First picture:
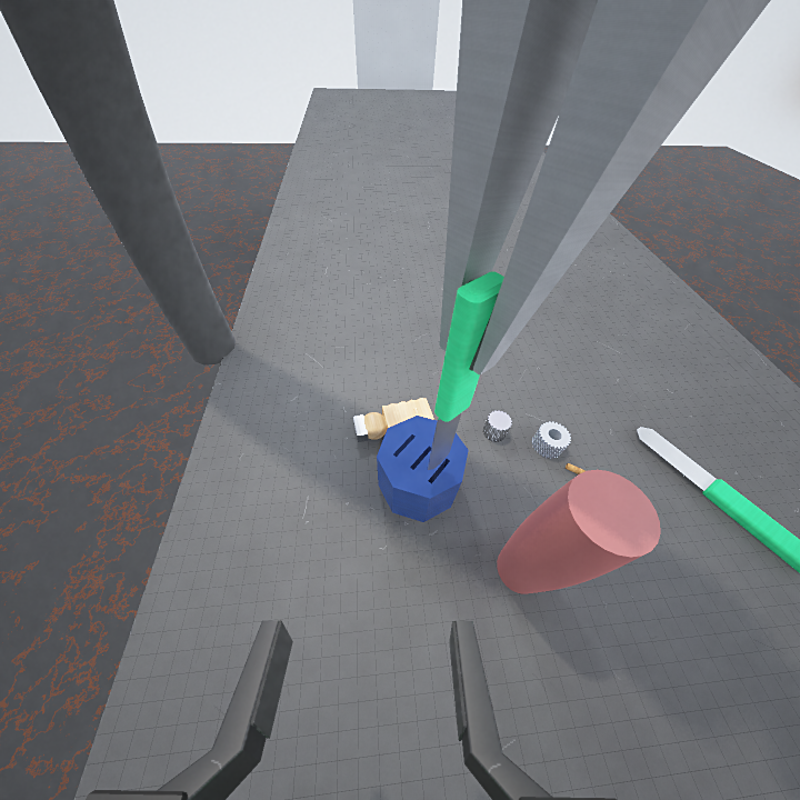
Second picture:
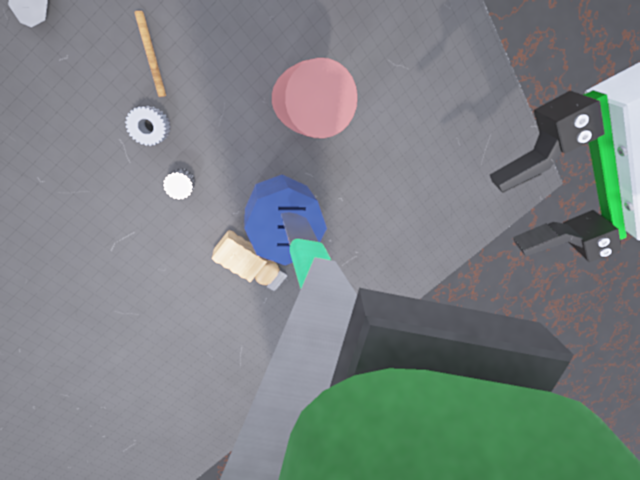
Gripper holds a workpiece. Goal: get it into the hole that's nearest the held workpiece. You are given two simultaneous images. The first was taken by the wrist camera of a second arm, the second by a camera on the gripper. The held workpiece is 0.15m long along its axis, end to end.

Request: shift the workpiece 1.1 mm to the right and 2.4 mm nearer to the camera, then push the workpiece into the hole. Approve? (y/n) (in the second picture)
No. Twist the workpiece 10° anticlockwise, as seen from its back end. Then make that move, and push it straight in.

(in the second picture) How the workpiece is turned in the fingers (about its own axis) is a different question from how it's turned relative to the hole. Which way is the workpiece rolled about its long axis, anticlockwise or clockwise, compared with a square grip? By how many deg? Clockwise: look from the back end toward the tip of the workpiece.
3° clockwise
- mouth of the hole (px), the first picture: (439,470)
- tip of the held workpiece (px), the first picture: (437,466)
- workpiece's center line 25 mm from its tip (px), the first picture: (441,449)
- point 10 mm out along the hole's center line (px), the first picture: (441,464)
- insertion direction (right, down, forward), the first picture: [-0.03, 0.61, 0.79]
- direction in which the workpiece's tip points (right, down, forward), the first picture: [-0.03, 0.61, 0.79]
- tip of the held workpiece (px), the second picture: (292,213)
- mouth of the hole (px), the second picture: (292,208)
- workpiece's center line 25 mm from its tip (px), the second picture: (296,223)
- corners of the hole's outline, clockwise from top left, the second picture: (278,206), (306,206), (306,210), (277,210)
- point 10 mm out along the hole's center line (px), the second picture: (293,212)
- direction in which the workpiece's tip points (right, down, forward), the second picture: [-0.20, -0.39, 0.90]
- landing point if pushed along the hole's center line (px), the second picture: (291,211)
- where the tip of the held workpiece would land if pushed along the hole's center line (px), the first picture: (436,468)

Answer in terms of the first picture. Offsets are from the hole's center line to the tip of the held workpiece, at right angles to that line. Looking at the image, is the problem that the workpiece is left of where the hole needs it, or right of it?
It's left of it.

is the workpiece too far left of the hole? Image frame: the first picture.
yes
